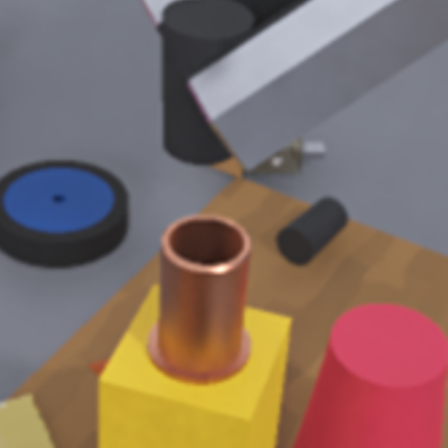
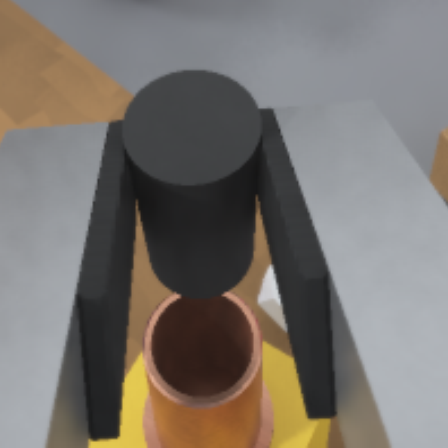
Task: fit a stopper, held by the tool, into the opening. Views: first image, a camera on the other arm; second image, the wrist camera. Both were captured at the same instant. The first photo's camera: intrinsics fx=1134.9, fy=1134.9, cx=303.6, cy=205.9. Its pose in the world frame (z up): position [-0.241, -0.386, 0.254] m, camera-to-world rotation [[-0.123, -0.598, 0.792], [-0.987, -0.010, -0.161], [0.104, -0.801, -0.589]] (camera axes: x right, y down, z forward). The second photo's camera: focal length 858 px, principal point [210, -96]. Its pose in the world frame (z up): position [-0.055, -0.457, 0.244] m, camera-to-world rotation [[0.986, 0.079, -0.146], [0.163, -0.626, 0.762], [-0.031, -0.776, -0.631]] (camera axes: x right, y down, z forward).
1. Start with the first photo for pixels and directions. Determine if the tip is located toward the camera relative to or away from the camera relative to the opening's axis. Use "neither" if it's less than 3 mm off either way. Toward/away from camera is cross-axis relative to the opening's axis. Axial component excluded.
neither

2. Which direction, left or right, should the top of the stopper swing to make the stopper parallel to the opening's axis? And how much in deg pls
right, 0.3°

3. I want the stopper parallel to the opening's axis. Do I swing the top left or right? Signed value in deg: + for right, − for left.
0.3

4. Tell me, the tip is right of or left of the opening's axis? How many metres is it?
left, 0.0022 m

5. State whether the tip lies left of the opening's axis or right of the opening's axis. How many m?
left, 0.0022 m

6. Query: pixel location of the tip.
[200, 144]

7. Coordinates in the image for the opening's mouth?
[206, 241]

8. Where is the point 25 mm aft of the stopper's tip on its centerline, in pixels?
[207, 20]

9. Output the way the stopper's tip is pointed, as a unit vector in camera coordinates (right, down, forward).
[-0.10, 0.80, 0.59]

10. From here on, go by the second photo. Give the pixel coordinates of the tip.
[201, 246]

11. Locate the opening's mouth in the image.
[202, 341]

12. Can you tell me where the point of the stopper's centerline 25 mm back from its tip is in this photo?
[191, 127]

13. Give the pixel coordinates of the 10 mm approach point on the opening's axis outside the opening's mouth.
[199, 308]

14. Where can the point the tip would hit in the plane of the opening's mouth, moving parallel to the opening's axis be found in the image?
[206, 326]

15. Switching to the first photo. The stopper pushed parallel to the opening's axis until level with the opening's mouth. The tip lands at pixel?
[195, 240]

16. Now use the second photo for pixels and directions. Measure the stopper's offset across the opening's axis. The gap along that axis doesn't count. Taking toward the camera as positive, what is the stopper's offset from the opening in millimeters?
-2.1 mm

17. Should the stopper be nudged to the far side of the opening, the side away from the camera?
No
